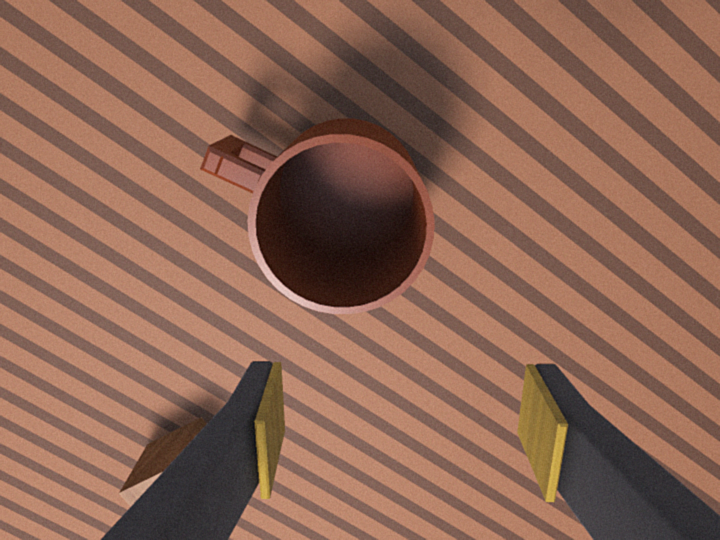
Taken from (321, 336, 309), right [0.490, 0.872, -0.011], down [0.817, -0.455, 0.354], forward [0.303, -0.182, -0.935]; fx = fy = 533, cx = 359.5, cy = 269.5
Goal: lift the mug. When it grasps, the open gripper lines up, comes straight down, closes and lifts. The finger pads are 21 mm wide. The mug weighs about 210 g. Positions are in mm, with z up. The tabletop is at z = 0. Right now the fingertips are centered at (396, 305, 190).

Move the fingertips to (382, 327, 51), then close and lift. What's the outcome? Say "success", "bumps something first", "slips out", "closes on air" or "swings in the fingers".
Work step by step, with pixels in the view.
Open fingertips: (348, 195) and (474, 195)
Their height above the table: 51 mm
Way in: clear.
The fingers overlap it by 26 mm from their tips.
Width at the pads: 8 mm
Once gripped, the pads press on it about 5° from head-on.
Weight: about 210 g
Center of mass: (334, 201), 44 mm horizontally from the middle of where it's gripped
The pads can hold that.
Answer: success

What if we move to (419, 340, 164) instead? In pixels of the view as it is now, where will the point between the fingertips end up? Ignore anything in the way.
(531, 358)

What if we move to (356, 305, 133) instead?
(336, 213)

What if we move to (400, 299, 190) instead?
(389, 419)

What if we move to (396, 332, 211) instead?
(522, 403)
